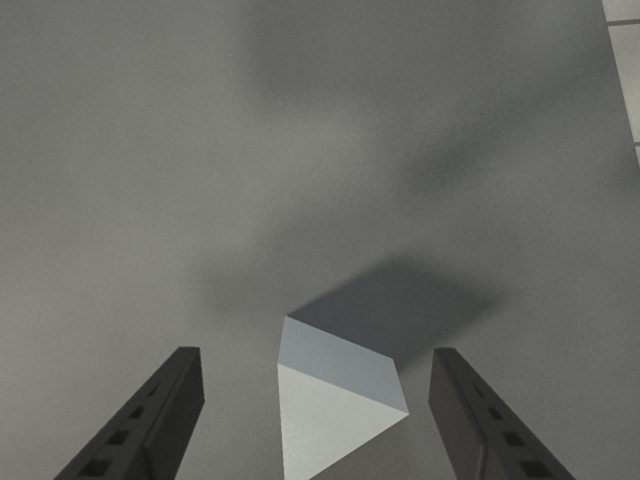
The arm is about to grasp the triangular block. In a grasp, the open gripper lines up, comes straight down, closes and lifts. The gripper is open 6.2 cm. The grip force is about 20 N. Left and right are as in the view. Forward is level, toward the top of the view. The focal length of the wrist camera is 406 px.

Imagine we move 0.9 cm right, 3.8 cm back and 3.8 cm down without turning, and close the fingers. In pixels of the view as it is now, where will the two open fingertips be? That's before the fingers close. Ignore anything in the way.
(261, 398) and (420, 399)

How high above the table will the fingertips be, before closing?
1.4 cm

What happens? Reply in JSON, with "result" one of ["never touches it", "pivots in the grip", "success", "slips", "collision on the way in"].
{"result": "success"}

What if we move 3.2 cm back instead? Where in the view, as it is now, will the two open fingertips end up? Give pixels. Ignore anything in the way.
(212, 465) and (421, 466)

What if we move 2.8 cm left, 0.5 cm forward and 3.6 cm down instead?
(149, 298) and (325, 298)

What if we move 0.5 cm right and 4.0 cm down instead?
(247, 306) and (415, 307)

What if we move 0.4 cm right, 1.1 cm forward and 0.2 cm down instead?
(215, 333) and (444, 334)

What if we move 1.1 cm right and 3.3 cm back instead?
(248, 470) and (456, 471)
